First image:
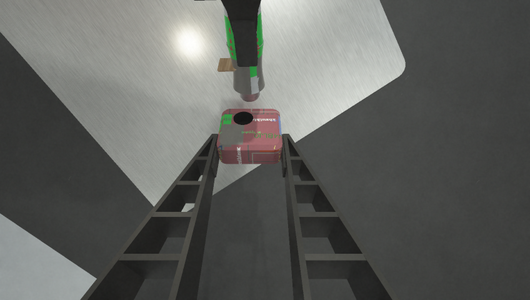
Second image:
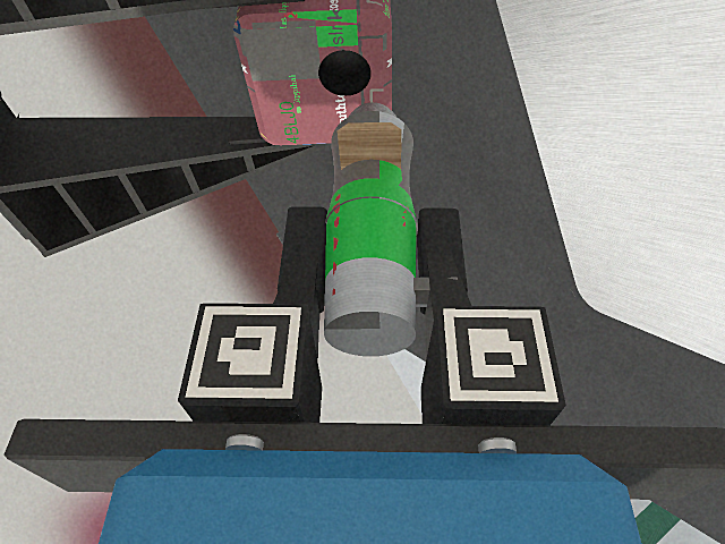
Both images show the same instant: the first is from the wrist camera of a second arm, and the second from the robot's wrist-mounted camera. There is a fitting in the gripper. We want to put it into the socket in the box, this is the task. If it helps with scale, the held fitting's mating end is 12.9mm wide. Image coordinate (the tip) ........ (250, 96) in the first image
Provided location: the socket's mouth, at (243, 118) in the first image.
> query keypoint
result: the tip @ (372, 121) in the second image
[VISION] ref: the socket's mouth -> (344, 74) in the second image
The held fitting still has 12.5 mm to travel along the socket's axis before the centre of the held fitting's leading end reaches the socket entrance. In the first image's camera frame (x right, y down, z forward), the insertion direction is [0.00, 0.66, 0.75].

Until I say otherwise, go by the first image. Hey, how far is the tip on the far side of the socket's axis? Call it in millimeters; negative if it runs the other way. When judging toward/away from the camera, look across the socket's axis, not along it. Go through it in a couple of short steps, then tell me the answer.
The first image: tip at (250, 96), socket at (243, 118)
The second image: tip at (372, 121), socket at (344, 74)
Let g be the gap along the axis, d the offset away from the first image's camera, and s the offset to the right in the first image
s ≈ 5.3 mm
In the first image it looks 13.4 mm out along the axis: 0.75 g + 0.66 d - 0.02 s = 13.4
In the second image it looks 6.9 mm across the axis (right is positive): 0.99 d + 0.16 s = 6.9
Solving: g = 12.6 mm, d = 6.1 mm
Answer: +6.1
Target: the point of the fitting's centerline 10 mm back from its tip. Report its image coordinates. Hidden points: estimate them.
(248, 82)
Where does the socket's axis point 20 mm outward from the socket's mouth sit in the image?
(241, 92)
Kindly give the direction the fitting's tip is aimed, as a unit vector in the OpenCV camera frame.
[0.03, 0.63, 0.77]
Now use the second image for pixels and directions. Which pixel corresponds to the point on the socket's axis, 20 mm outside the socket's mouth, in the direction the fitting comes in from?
(344, 127)
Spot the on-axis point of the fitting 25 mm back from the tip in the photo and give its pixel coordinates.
(371, 195)
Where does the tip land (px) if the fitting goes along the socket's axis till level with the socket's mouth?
(371, 88)
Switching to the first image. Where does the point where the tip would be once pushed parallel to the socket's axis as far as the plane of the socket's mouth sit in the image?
(250, 111)
